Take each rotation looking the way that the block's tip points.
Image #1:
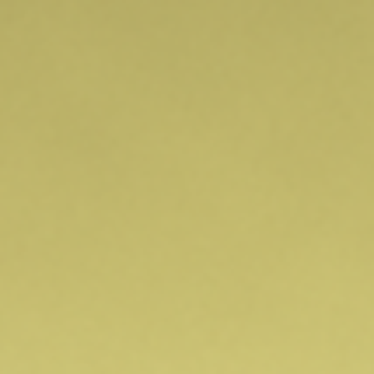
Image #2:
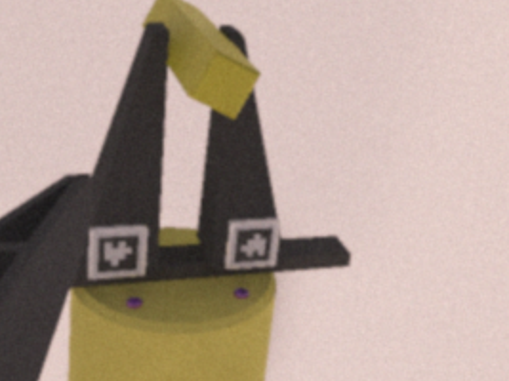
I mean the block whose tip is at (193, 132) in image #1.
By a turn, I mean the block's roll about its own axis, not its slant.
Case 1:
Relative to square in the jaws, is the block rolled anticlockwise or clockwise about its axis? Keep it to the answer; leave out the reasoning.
anticlockwise
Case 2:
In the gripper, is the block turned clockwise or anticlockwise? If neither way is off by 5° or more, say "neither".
anticlockwise
